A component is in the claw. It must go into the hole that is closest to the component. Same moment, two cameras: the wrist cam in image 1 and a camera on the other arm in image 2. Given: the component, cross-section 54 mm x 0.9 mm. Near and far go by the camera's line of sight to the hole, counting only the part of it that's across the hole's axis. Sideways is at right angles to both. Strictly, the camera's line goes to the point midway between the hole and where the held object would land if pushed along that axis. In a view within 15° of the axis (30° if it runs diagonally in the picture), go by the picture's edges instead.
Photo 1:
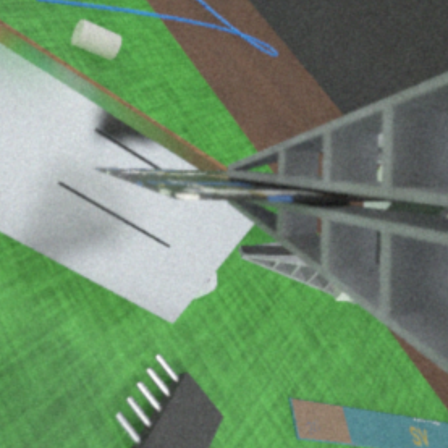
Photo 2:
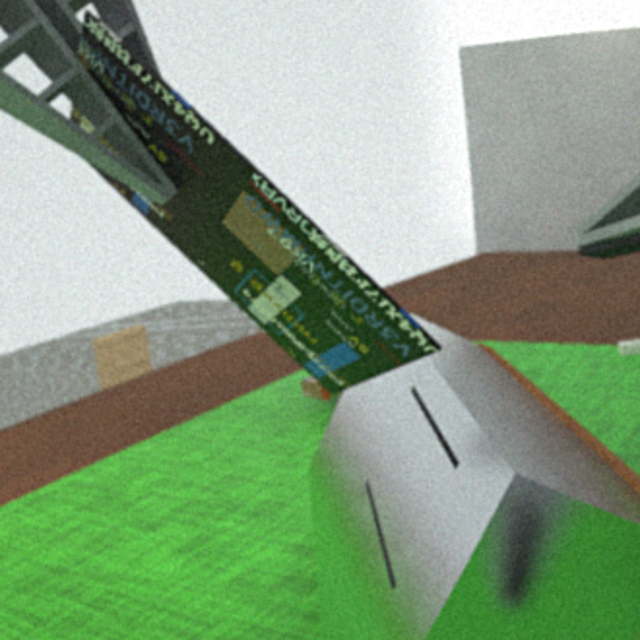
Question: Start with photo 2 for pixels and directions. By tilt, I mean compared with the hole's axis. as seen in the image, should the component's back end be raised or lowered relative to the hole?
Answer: it should be lowered.
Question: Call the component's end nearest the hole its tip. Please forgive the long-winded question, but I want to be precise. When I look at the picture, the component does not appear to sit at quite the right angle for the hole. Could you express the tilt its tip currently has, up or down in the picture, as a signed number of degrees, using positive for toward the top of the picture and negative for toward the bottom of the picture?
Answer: -20°
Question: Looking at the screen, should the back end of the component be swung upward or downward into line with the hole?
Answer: downward
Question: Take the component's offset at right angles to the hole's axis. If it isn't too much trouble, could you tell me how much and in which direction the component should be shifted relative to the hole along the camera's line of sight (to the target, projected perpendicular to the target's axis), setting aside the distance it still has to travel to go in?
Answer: 1.8 mm away from the camera
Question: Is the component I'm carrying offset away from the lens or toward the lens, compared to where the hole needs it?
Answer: It's offset toward the lens.
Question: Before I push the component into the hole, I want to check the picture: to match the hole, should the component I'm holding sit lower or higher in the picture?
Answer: lower
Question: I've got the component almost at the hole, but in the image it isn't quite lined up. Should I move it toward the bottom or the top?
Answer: bottom
